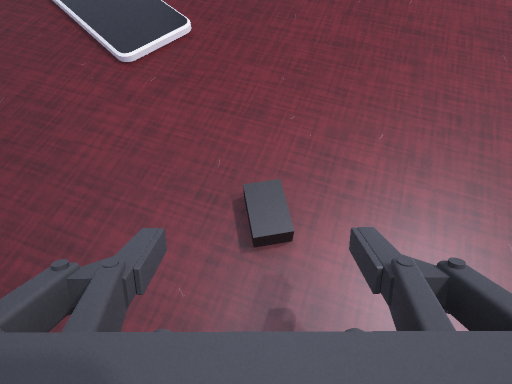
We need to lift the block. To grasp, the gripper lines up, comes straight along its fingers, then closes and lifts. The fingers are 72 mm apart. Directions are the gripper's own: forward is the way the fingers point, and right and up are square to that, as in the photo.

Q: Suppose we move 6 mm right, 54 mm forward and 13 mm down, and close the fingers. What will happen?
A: It's held firmly, and lifts cleanly.

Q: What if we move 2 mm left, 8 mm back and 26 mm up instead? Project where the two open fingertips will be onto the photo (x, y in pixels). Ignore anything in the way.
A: (149, 181) and (356, 180)

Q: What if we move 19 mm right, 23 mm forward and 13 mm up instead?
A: (218, 190) and (381, 189)
